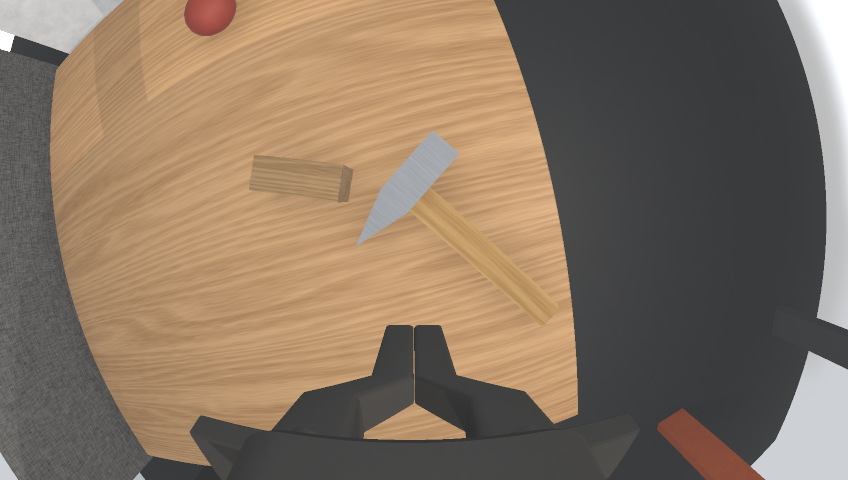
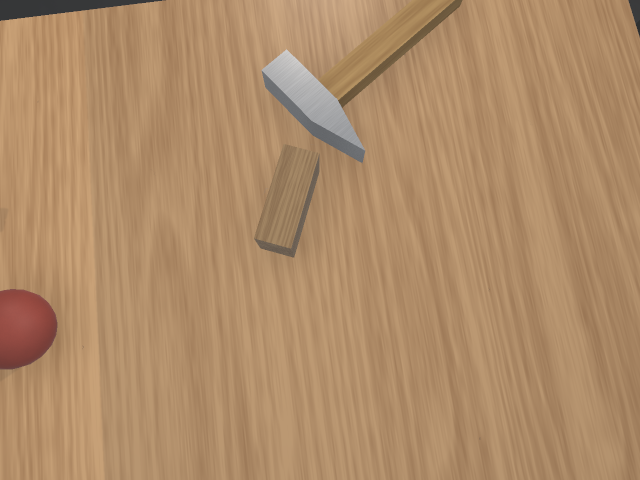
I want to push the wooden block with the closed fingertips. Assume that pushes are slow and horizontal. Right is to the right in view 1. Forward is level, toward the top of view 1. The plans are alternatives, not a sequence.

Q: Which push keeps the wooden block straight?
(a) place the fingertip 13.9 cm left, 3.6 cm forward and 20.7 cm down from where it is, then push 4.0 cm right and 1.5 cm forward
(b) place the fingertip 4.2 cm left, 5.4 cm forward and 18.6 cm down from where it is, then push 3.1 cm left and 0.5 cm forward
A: (b)
